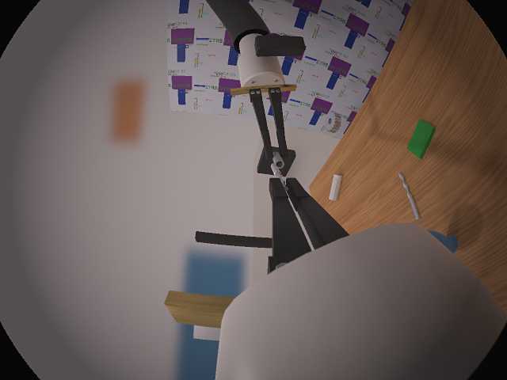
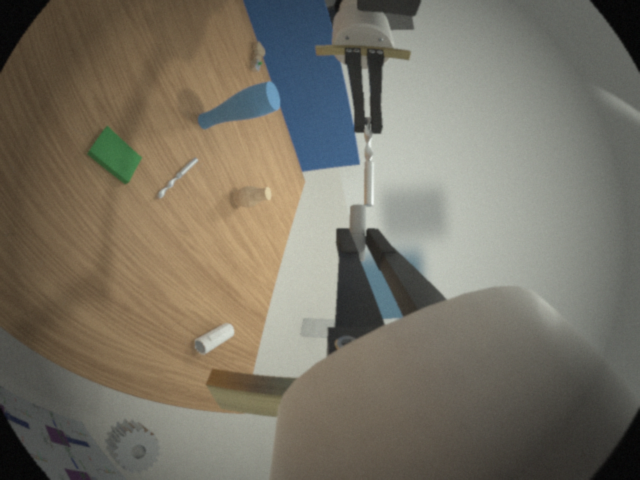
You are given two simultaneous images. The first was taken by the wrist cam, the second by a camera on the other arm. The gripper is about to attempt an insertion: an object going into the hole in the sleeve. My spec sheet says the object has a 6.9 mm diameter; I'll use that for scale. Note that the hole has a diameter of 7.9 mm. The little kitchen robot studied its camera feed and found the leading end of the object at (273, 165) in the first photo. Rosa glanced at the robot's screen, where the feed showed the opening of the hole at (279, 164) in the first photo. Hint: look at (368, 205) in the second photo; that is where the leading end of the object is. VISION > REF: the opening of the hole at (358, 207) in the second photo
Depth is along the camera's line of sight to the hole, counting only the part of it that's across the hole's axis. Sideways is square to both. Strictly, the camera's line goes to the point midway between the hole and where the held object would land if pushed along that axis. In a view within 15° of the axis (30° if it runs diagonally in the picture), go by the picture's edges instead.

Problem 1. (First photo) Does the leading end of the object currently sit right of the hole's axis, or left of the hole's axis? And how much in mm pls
left, 7.4 mm
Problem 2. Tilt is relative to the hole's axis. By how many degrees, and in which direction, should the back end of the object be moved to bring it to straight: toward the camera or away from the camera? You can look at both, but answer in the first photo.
6.7°, away from the camera
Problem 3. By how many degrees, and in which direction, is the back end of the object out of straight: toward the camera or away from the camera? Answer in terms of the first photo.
6.7°, toward the camera
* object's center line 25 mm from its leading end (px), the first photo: (276, 171)
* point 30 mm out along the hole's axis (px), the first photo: (283, 174)
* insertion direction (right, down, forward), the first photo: [-0.01, -0.47, 0.88]
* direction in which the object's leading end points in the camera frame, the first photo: [-0.01, -0.36, 0.93]
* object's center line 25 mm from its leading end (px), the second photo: (368, 173)
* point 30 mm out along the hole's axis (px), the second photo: (358, 170)
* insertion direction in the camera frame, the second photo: [-0.07, 0.97, -0.23]
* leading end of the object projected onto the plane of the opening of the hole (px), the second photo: (368, 208)
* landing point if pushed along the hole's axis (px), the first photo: (273, 165)
